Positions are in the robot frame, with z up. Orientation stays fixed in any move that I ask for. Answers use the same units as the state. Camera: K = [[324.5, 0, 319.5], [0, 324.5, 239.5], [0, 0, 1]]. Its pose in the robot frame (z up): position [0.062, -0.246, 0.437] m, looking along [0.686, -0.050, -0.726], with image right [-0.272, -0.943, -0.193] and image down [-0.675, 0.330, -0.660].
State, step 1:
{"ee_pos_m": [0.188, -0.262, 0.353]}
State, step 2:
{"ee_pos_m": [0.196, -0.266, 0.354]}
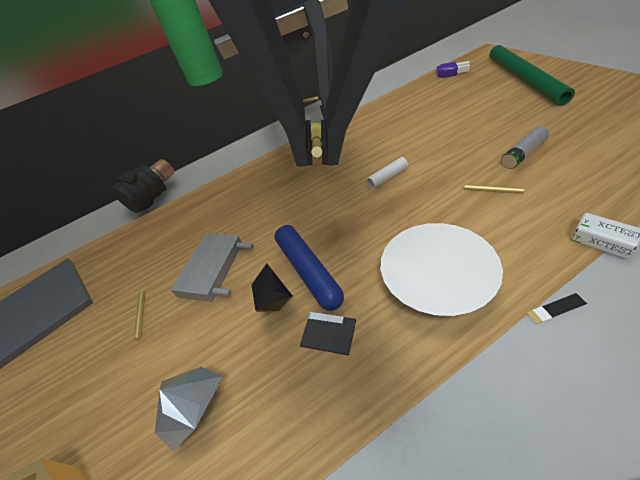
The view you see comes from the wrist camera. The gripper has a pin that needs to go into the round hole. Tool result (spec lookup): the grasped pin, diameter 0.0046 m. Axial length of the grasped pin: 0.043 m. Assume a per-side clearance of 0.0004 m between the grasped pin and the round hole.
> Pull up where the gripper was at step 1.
[0.188, -0.262, 0.353]

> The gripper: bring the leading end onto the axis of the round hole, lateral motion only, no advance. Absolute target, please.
[0.196, -0.266, 0.354]
